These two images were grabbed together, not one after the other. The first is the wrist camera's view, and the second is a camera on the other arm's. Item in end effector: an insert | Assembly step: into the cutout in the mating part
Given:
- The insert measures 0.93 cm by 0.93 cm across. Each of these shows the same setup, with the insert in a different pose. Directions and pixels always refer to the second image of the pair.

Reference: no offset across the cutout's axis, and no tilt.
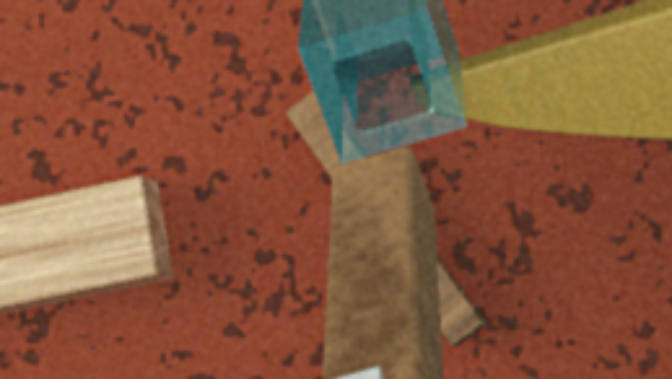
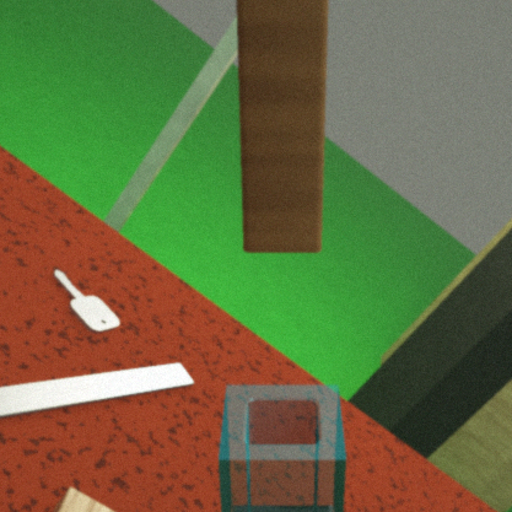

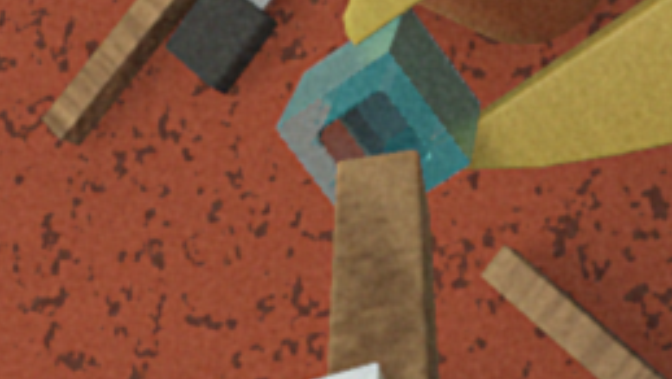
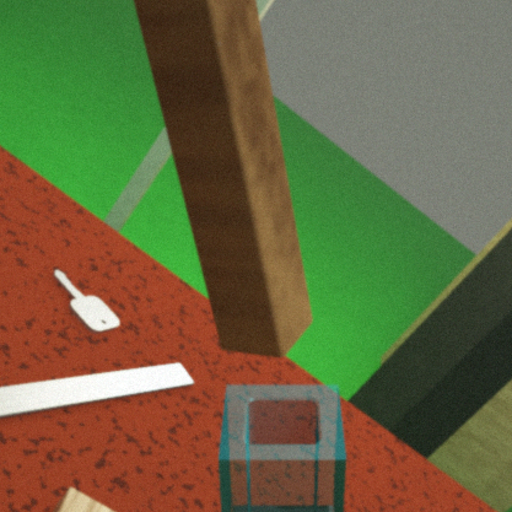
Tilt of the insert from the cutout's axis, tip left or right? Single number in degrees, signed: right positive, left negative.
10
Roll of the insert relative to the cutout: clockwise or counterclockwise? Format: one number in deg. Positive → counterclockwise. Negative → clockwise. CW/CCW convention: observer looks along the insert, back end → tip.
-27
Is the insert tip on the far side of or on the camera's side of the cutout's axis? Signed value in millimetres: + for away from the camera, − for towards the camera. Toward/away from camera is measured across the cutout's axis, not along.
-2.2
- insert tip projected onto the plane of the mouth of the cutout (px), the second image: (268, 429)

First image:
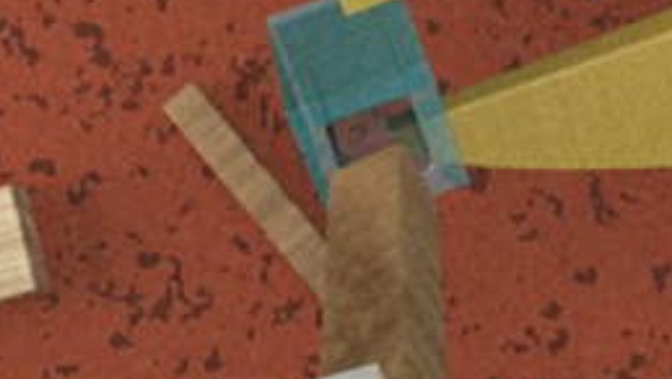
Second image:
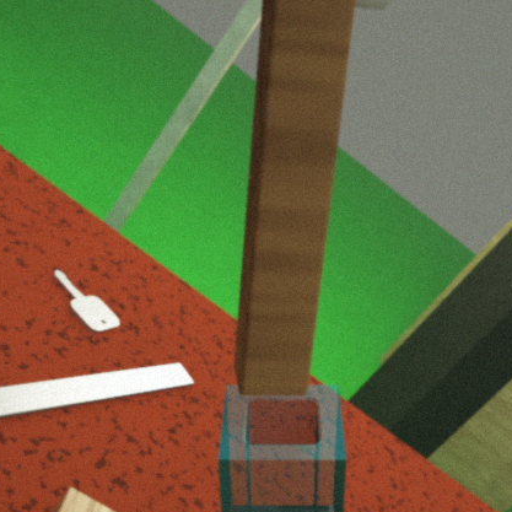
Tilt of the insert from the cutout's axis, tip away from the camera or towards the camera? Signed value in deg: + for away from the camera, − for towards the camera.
-7
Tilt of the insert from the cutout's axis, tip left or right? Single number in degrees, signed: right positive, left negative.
-5
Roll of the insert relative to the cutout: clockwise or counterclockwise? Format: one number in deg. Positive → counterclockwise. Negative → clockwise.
8
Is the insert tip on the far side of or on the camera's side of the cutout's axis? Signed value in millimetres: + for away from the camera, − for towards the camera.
1.1
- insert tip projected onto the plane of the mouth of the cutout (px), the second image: (269, 415)

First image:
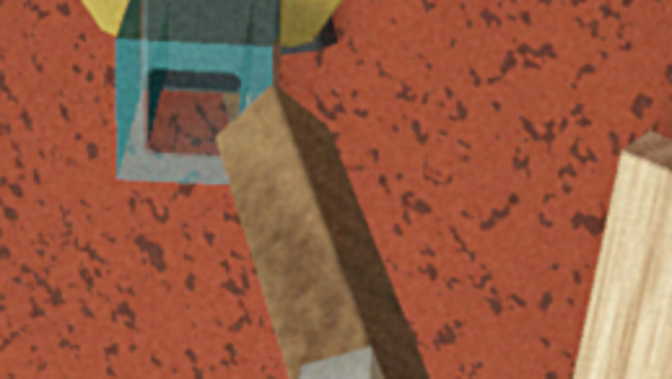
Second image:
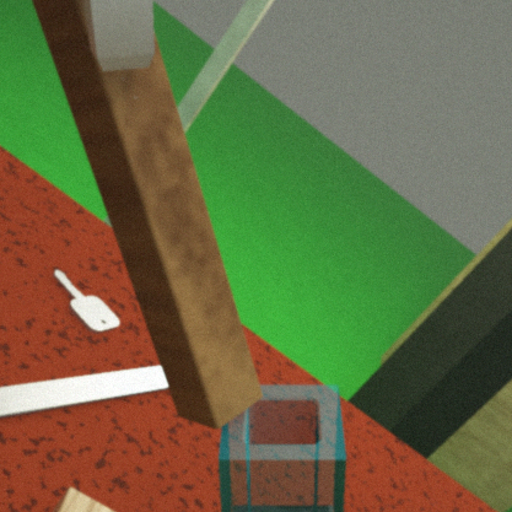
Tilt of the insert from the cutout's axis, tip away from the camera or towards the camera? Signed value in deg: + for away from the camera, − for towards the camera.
-8
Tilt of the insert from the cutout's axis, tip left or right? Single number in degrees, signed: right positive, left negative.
14
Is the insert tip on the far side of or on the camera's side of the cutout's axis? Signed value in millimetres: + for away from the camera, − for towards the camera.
1.6
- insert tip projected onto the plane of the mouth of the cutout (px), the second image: (220, 415)

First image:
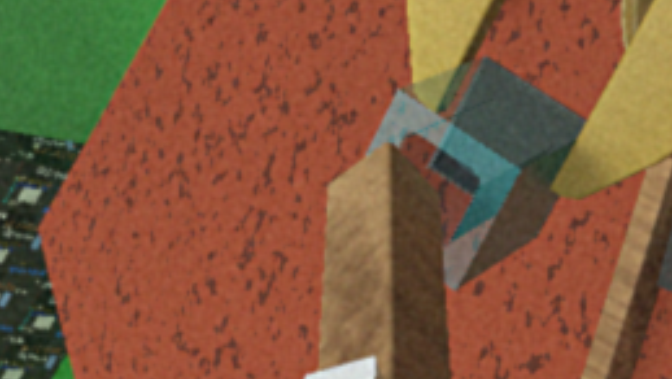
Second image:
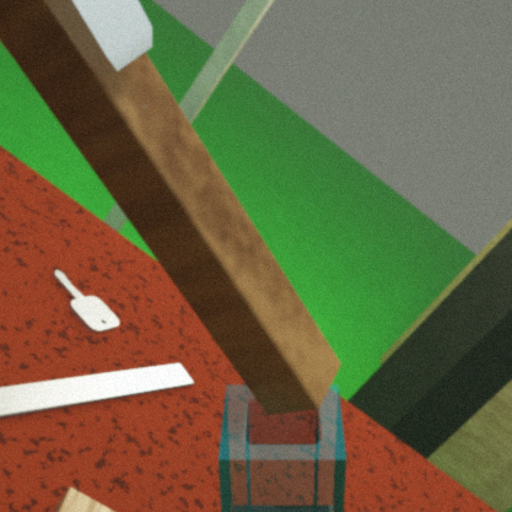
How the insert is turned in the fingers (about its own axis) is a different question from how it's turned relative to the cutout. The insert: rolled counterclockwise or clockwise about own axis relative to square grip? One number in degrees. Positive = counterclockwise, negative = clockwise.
21
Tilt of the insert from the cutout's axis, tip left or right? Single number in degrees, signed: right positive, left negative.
29
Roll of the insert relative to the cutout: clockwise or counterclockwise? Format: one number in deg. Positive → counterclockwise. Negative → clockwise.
-26
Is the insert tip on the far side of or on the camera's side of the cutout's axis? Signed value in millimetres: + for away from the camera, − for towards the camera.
0.9
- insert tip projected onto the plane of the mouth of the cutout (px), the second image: (303, 416)
